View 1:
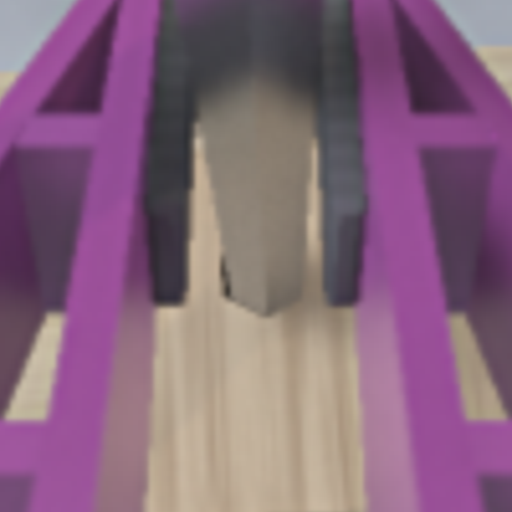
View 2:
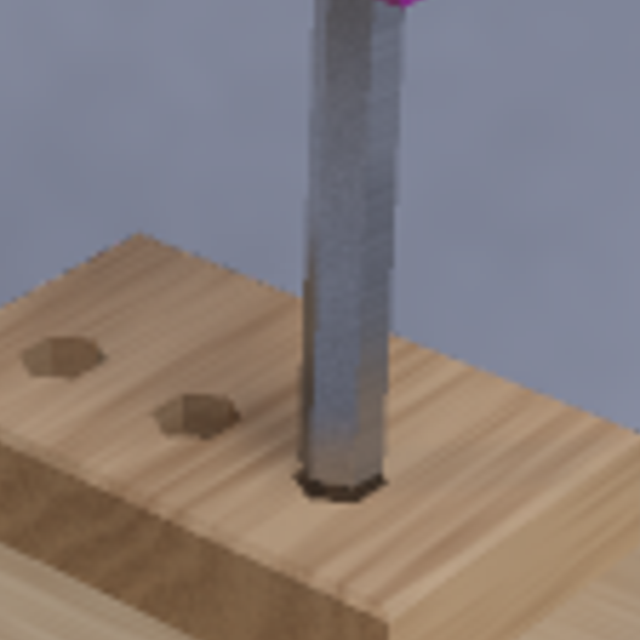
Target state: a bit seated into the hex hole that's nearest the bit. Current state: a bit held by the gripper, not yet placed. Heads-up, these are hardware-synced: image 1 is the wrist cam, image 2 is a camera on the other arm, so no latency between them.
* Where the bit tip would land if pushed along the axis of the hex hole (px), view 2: x=340, y=472
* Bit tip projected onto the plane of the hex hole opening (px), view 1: x=266, y=280
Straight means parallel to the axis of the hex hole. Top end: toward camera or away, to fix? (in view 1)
away
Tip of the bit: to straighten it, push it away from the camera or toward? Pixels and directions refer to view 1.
Toward
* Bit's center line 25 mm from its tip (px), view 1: x=262, y=193
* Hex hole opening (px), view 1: x=259, y=272
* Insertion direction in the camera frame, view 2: [0.01, 0.91, 0.42]
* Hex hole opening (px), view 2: x=340, y=478
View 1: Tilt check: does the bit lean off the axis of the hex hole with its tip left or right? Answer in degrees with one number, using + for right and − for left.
1
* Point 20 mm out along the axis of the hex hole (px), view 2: x=334, y=240
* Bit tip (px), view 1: x=266, y=279
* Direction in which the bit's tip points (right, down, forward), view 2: [-0.04, 0.92, 0.39]
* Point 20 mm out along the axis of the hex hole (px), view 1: x=260, y=189
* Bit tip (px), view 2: x=340, y=468
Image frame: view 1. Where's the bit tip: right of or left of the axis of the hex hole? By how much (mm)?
1 mm right
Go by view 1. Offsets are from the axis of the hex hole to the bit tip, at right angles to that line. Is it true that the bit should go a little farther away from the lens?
Yes
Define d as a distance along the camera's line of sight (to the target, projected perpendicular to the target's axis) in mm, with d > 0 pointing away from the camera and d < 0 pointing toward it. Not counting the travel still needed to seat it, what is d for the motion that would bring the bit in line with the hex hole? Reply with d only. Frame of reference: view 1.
1
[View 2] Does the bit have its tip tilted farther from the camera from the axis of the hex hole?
No
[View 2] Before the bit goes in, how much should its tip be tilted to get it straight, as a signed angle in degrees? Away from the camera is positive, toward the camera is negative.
+2°
